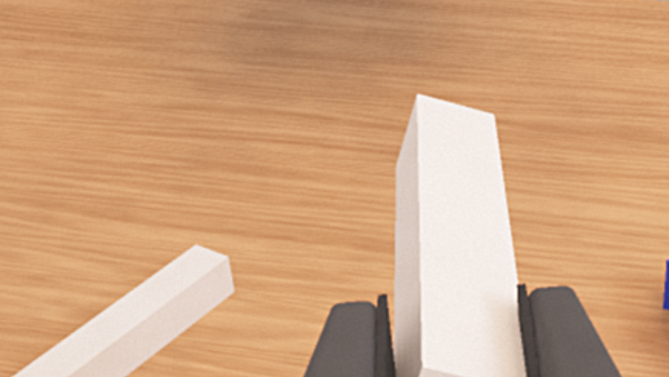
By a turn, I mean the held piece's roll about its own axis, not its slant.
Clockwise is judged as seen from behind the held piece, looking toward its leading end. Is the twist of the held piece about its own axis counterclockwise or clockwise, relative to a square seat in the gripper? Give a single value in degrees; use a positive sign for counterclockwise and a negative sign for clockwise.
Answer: -21
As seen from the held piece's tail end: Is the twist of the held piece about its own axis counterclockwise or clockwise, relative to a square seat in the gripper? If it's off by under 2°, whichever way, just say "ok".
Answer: Clockwise
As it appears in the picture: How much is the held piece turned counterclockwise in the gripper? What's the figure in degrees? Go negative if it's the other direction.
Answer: -21
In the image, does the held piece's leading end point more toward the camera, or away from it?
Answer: Away
